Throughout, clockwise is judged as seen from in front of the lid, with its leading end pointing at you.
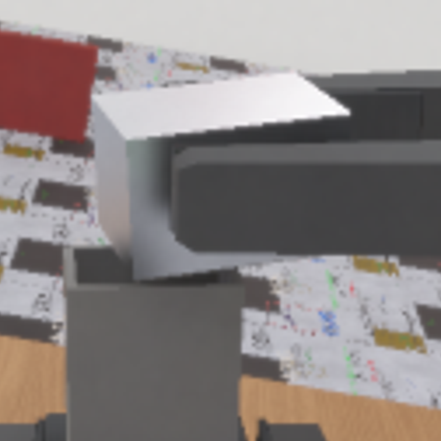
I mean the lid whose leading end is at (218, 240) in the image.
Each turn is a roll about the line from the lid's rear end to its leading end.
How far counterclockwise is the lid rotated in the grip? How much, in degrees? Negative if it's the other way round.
-9
